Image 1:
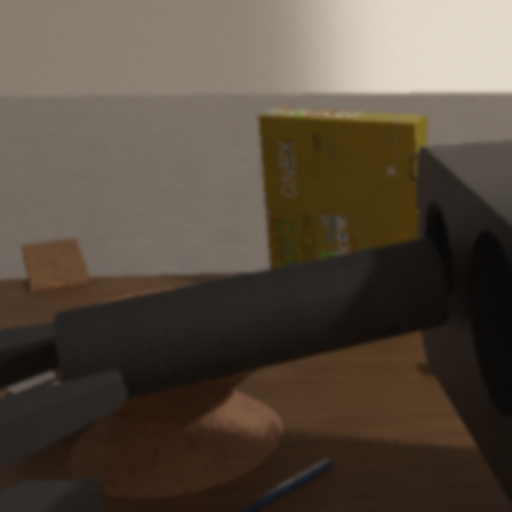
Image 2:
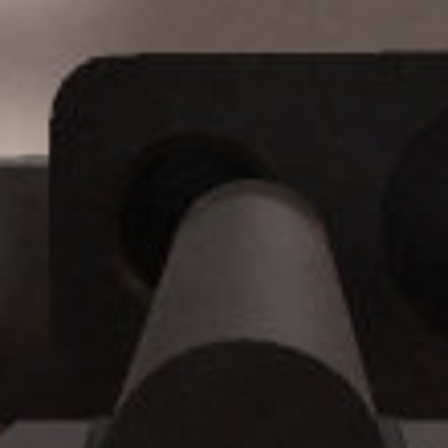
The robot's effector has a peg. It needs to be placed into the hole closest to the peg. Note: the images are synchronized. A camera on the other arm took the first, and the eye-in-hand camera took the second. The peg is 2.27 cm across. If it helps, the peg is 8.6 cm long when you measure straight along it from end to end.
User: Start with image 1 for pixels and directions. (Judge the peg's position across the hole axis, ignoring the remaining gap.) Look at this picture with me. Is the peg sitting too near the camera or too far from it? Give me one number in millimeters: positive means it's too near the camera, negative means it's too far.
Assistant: +6.4 mm
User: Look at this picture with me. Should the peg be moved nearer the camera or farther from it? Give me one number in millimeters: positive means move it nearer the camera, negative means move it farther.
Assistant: -6.4 mm
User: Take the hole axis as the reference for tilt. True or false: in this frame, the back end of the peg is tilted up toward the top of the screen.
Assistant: False
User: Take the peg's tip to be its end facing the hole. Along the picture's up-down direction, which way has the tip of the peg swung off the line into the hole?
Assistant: Upward
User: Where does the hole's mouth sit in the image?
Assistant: [438, 253]
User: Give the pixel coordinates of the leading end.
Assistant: [435, 281]
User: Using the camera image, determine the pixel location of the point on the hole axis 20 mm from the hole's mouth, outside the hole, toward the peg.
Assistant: [361, 262]
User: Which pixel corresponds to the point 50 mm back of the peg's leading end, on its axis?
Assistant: [231, 325]
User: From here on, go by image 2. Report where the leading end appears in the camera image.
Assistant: [251, 256]
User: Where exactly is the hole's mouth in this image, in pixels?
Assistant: [195, 226]
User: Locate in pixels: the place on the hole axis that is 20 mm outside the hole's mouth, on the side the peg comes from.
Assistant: [183, 240]
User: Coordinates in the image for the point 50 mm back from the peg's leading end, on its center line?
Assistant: [248, 353]
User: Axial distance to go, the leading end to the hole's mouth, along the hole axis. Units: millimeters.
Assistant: 3.0 mm
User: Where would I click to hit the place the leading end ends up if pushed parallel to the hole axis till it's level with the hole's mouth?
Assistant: [252, 254]
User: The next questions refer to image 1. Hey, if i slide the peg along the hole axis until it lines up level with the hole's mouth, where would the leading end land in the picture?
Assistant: [447, 279]
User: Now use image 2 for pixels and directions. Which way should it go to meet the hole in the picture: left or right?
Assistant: Left
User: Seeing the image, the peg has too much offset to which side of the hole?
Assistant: The right
